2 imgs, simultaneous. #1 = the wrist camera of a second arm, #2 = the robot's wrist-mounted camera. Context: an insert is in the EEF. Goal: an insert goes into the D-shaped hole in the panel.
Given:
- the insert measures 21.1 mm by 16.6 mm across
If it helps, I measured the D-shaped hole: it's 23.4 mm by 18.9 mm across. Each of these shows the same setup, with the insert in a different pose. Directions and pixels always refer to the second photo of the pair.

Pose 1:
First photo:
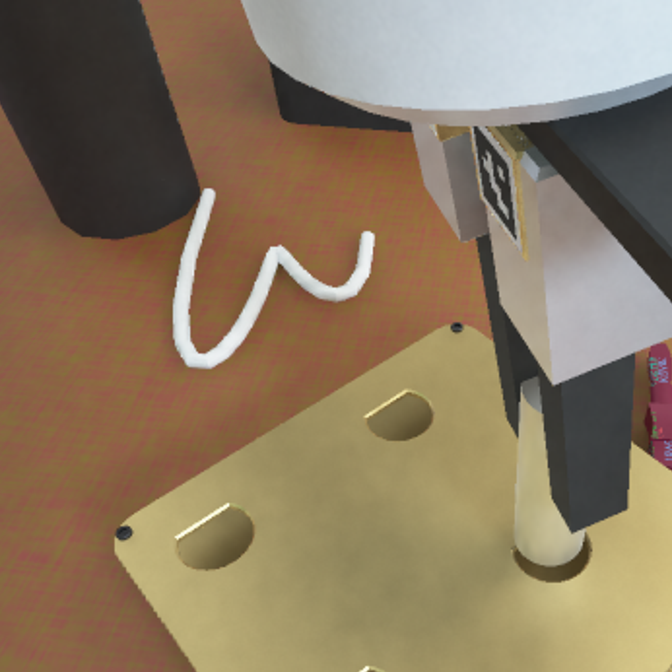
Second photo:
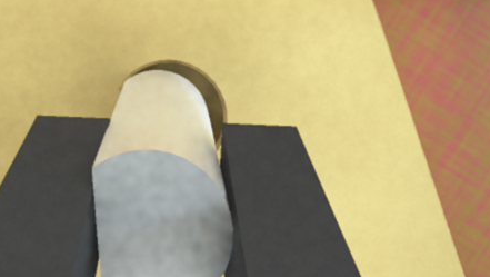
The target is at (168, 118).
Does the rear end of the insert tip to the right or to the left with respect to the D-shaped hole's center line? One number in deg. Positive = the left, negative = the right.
0
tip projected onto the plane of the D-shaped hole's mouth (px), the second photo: (157, 118)
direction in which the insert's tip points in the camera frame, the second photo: [0.02, -0.05, 1.00]

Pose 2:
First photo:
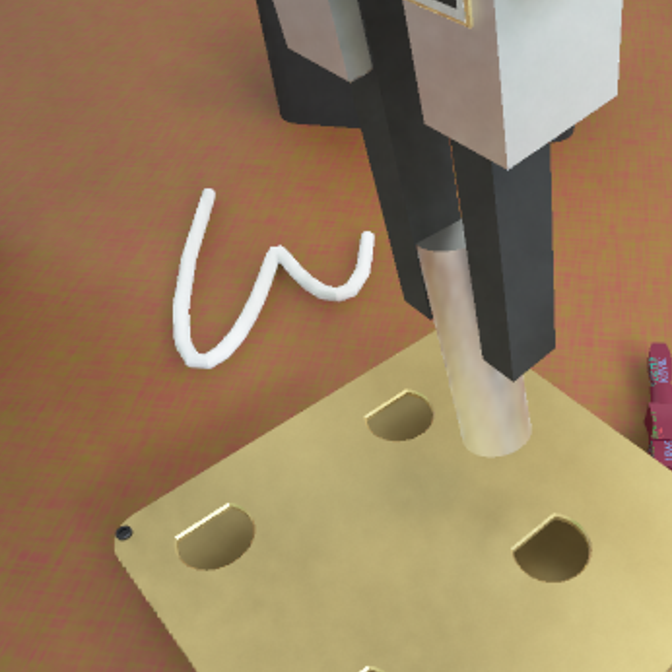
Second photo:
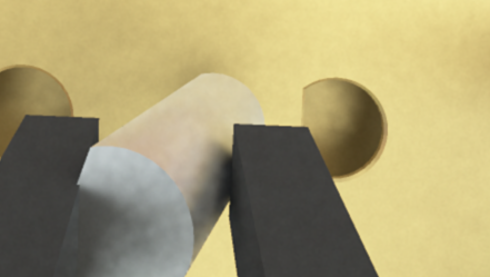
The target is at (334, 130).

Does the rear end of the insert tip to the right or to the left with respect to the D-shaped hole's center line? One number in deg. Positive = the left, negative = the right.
14
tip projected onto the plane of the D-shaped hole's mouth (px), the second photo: (208, 103)
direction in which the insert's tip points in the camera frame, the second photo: [0.26, -0.04, 0.96]

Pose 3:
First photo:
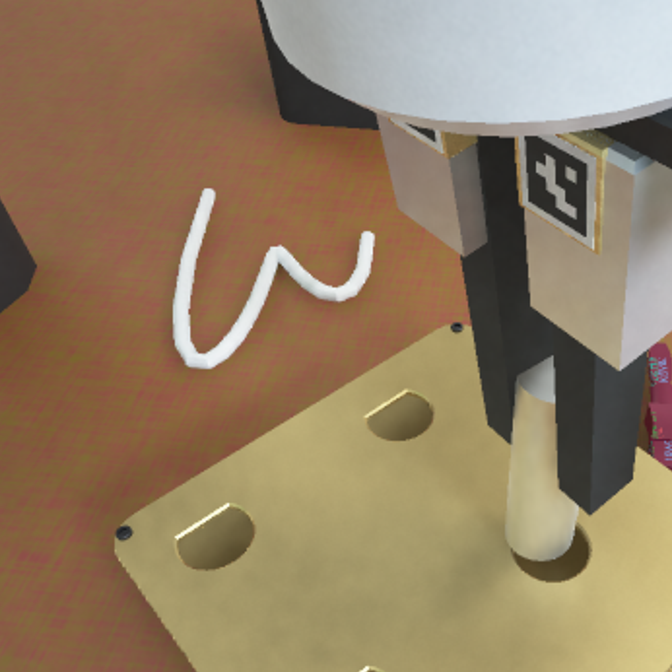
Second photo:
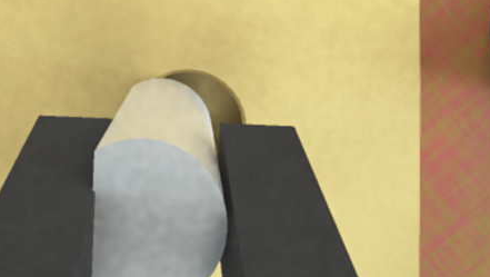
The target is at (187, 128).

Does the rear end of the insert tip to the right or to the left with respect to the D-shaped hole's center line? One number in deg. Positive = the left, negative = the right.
1
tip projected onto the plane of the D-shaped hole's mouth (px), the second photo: (160, 127)
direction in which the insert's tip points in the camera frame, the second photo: [0.04, 0.00, 1.00]

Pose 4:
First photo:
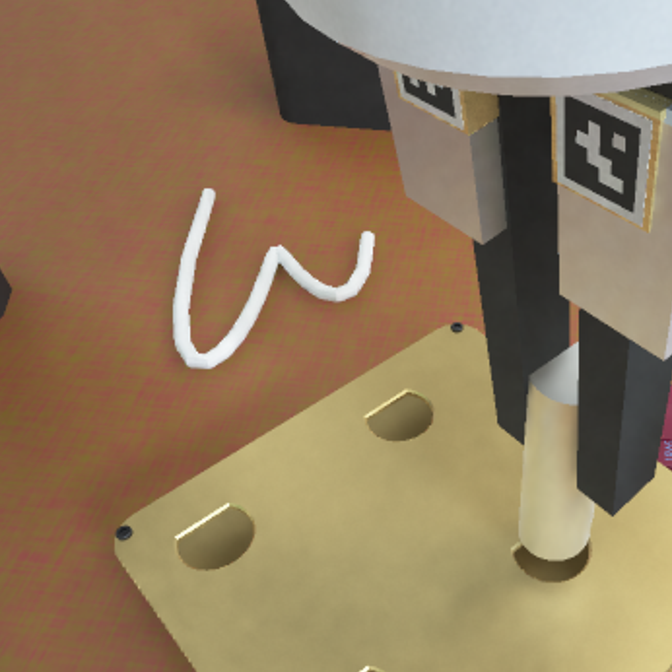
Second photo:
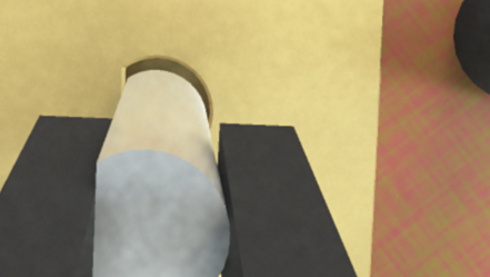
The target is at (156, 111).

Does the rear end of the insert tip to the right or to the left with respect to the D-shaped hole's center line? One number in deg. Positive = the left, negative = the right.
0
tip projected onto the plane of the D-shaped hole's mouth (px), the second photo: (156, 111)
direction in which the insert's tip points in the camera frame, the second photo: [0.02, -0.05, 1.00]

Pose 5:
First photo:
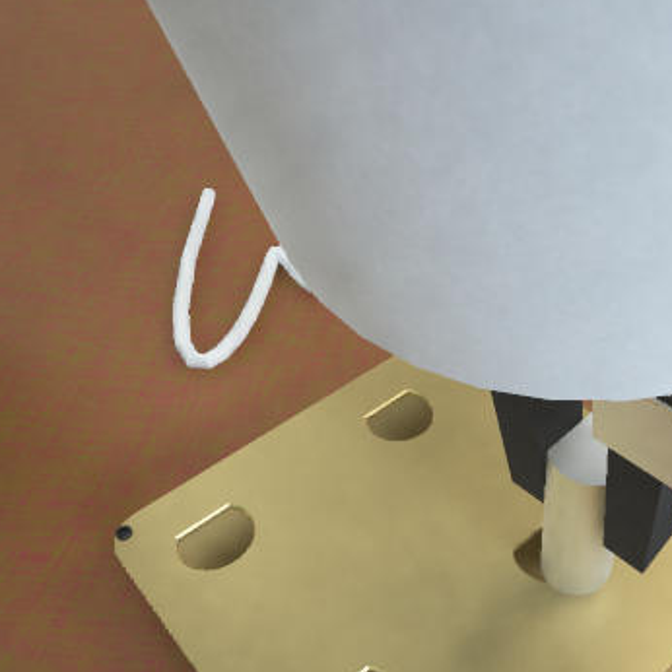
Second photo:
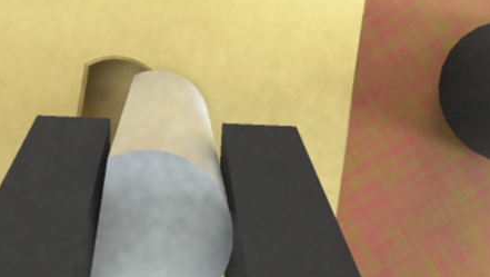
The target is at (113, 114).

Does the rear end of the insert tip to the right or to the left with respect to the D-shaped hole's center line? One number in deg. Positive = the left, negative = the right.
-3
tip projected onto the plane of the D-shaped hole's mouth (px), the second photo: (157, 120)
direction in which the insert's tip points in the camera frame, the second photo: [0.02, -0.05, 1.00]
